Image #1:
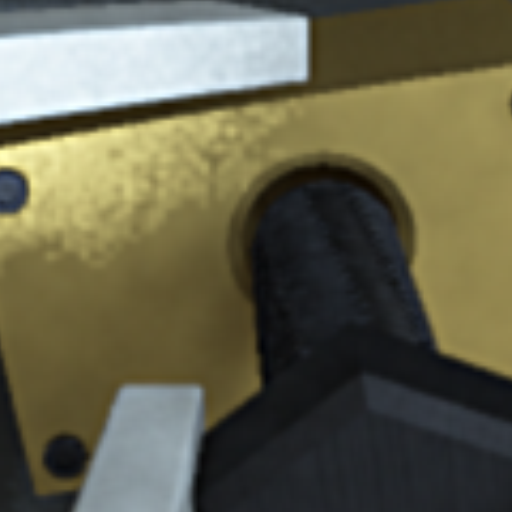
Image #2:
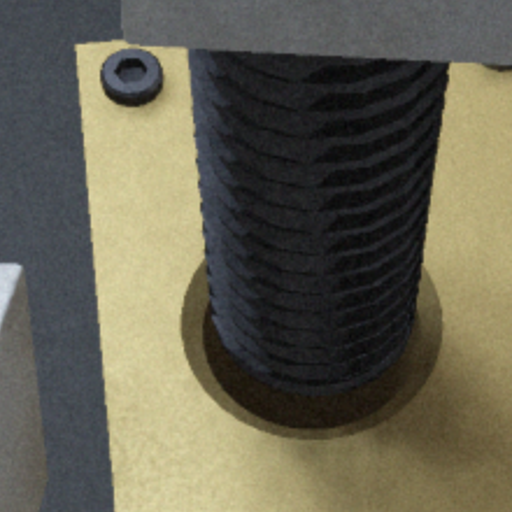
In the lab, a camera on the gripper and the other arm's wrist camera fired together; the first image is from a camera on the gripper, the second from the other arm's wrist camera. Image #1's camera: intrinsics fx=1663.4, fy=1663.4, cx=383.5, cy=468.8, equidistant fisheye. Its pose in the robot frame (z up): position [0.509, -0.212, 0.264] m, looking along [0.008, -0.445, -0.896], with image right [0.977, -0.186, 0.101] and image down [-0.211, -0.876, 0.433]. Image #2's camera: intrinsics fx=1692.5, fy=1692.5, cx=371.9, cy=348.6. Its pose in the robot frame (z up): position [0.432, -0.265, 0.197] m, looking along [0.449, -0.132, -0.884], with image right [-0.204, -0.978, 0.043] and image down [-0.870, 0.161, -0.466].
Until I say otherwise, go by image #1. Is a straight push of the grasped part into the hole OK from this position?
Yes. It's lined up and straight, so push it straight in.
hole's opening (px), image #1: (321, 243)
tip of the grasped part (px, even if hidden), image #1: (324, 249)
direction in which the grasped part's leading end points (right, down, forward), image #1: [-0.10, -0.43, 0.90]
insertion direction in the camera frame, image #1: [-0.10, -0.43, 0.90]
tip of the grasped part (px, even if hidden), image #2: (313, 308)
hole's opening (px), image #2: (312, 320)
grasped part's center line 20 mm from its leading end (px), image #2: (316, 194)
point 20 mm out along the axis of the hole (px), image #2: (314, 209)
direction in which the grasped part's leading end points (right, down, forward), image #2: [-0.04, 0.46, 0.88]
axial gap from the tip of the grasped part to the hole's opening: 2.2 mm
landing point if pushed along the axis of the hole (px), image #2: (313, 319)
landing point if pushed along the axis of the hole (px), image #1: (323, 244)
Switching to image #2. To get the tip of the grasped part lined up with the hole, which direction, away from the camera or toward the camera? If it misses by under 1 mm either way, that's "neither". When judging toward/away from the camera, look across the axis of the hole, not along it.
neither
